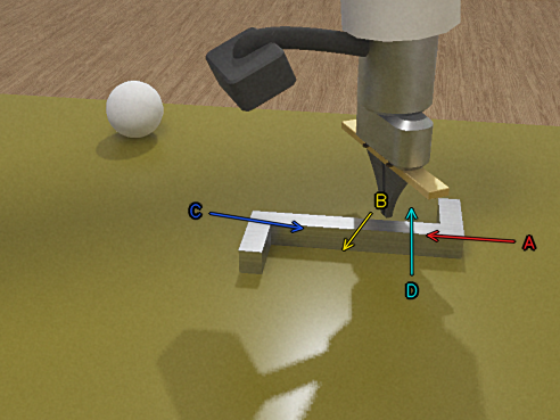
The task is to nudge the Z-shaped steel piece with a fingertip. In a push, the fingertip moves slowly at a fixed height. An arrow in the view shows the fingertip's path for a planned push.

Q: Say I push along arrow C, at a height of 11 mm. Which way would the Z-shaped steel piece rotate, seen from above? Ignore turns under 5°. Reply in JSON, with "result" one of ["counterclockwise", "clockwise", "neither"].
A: {"result": "neither"}
